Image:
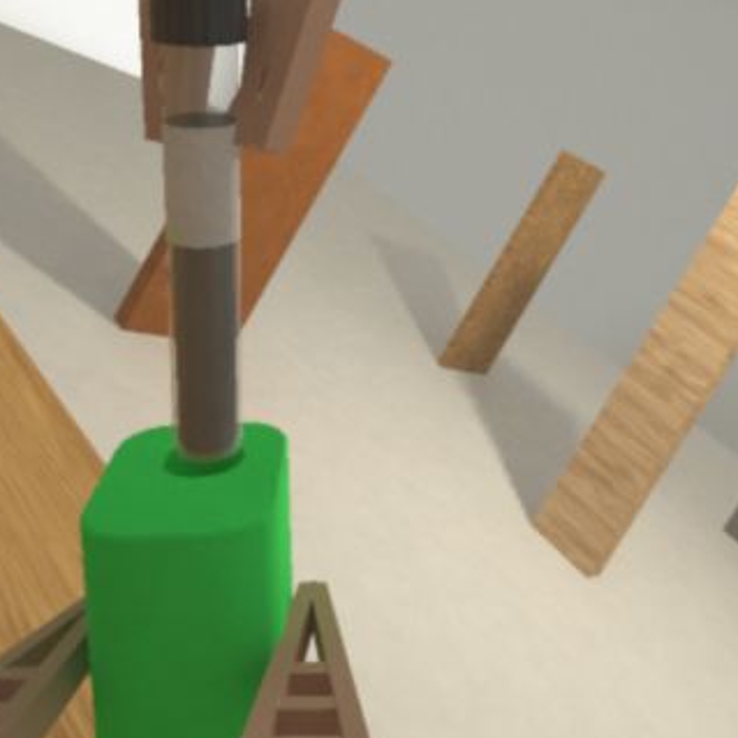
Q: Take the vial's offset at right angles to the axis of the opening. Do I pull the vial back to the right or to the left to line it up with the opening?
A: left
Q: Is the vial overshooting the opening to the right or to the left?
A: right
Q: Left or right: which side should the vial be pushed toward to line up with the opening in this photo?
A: left
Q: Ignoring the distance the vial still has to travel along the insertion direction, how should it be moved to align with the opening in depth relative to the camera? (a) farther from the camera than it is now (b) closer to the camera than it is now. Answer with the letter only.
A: a
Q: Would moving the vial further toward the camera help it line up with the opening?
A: No
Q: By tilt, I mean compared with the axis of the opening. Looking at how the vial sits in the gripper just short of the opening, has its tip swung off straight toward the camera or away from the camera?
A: Its tip has swung 6° away from the camera.
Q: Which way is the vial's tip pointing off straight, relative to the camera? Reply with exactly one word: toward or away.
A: away
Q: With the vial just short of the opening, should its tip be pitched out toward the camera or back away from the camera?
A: Out toward the camera
